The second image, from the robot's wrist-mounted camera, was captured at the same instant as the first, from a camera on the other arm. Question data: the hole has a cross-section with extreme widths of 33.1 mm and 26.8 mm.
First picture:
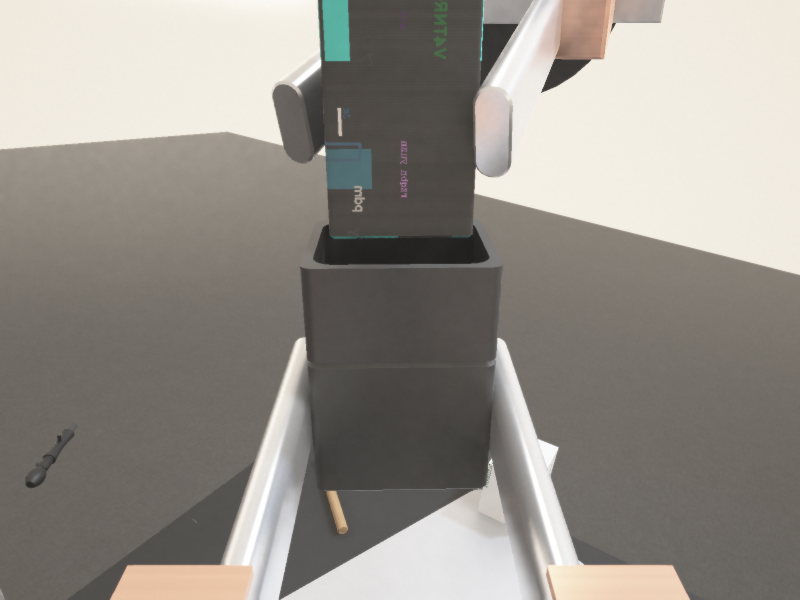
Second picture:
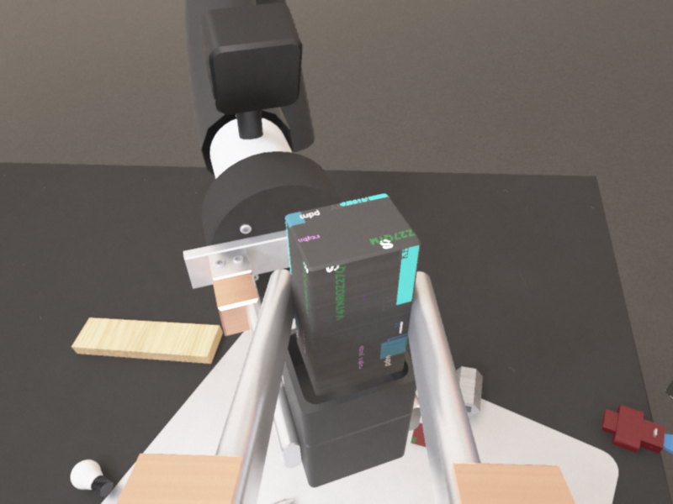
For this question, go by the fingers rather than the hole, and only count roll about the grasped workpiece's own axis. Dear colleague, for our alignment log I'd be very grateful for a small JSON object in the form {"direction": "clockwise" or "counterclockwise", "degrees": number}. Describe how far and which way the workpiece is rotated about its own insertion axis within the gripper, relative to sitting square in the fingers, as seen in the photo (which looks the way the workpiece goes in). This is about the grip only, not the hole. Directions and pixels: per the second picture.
{"direction": "counterclockwise", "degrees": 21}

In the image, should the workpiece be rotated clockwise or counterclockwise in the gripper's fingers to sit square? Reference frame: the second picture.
clockwise

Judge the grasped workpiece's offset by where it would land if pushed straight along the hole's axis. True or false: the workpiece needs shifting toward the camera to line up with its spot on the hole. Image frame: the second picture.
False

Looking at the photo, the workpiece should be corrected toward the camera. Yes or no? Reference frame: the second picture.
No

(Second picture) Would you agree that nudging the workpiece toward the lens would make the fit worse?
Yes

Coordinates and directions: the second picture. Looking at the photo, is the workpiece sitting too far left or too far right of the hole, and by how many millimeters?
Too far right, 1 mm

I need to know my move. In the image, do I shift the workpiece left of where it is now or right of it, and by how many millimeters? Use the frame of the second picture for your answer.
Left of it, 1 mm
